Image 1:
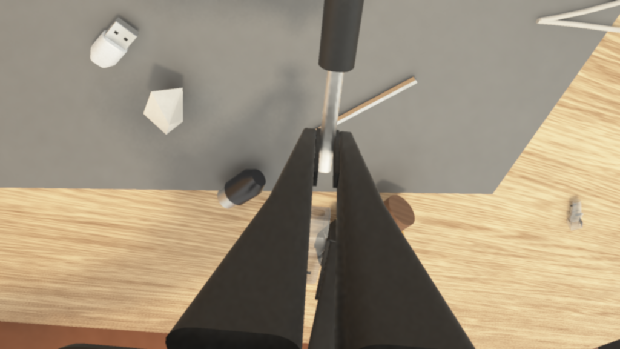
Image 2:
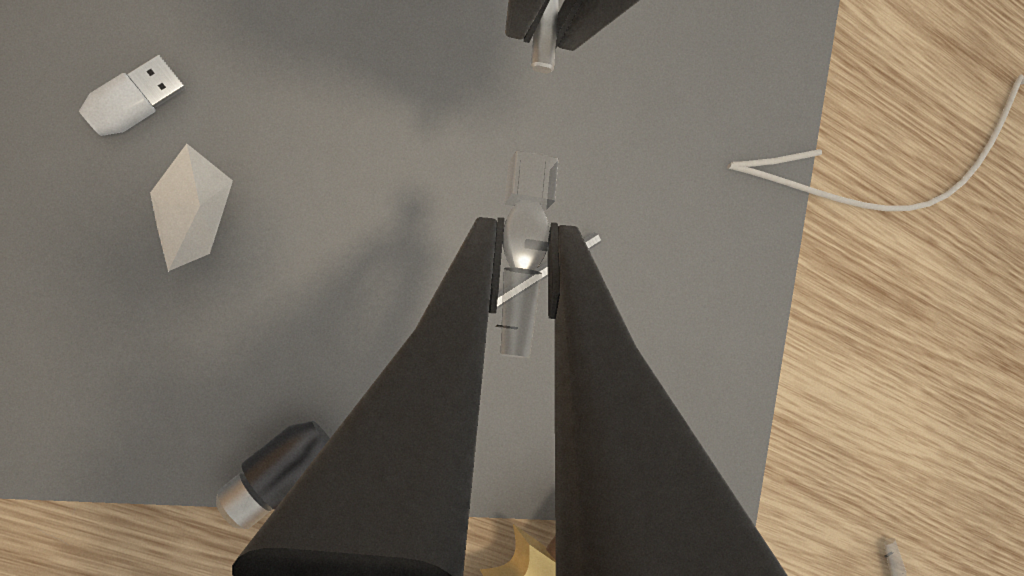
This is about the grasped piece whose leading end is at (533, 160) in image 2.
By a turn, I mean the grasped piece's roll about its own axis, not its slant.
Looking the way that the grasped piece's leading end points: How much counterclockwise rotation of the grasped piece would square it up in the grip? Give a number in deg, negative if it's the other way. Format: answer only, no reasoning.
10

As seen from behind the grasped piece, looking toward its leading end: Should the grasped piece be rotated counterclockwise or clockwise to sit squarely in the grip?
counterclockwise
